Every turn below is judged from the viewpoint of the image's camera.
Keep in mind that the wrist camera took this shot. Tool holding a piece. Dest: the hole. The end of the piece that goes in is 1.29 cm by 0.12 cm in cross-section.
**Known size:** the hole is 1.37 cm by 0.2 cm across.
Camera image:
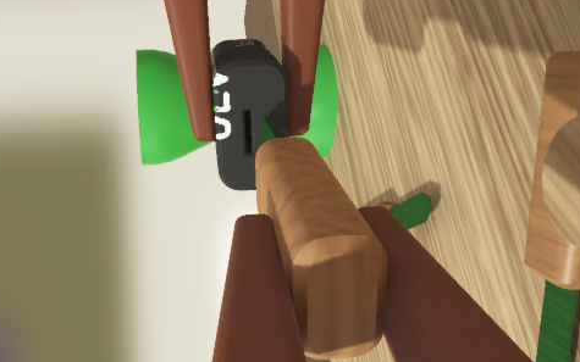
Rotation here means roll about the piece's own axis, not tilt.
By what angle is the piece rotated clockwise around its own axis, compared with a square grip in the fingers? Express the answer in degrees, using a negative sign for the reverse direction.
0
